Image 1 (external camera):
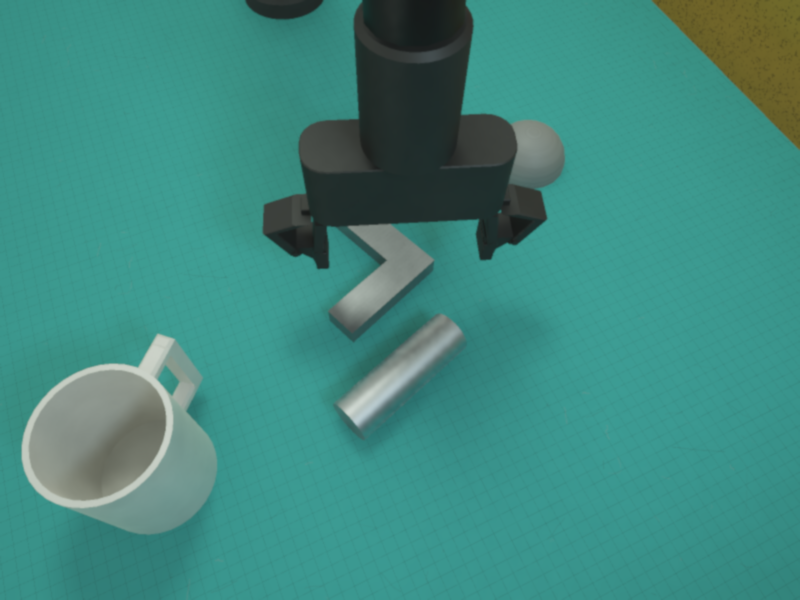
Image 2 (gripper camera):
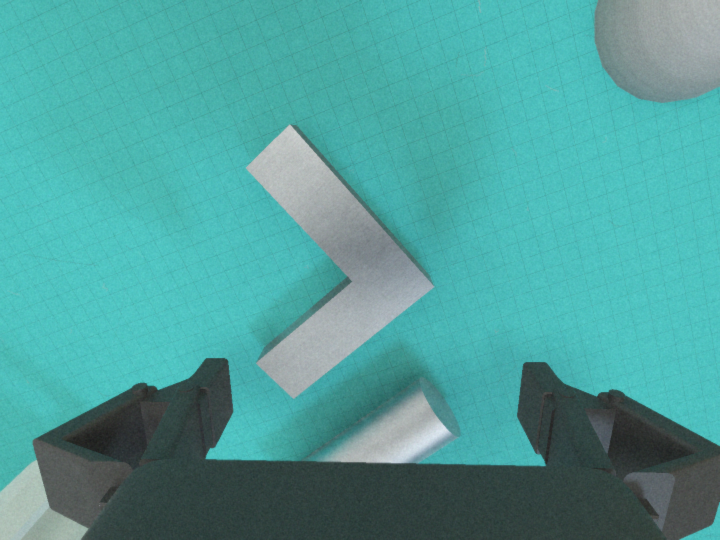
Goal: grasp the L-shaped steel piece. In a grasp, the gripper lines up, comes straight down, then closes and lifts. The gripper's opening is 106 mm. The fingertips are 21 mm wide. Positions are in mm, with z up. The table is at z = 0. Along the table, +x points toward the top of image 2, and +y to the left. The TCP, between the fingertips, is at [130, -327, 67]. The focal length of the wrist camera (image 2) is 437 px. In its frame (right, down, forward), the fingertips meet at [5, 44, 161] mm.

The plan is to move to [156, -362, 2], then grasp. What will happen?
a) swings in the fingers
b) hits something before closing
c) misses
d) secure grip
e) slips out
b

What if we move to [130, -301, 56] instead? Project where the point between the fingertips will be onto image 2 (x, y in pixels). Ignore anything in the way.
[309, 371]

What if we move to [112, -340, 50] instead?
[405, 403]
